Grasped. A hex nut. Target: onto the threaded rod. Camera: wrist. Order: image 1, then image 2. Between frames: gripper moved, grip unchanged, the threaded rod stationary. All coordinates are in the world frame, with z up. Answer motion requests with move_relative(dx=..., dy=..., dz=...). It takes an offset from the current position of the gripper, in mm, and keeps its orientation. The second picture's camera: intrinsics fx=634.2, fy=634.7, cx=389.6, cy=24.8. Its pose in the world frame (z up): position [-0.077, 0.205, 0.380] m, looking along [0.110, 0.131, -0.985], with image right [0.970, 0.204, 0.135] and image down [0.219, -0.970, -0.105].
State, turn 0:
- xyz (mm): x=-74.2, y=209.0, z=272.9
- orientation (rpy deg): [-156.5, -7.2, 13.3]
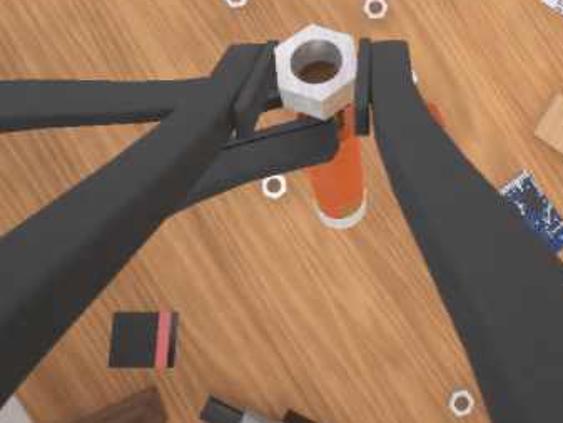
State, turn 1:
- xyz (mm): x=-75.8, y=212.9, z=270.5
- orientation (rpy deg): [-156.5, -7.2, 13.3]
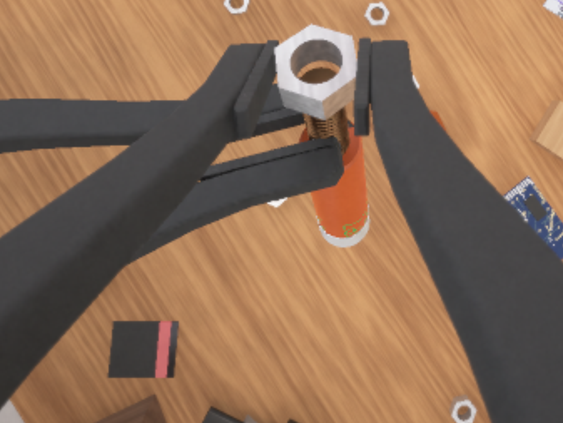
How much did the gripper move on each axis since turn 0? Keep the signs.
x=-1.6, y=3.9, z=-2.4
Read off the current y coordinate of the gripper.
212.9
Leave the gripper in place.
move_relative(dx=0.0, dy=0.0, dz=0.0)
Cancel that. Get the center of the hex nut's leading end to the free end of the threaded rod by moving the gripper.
move_relative(dx=0.1, dy=-0.6, dz=-0.6)
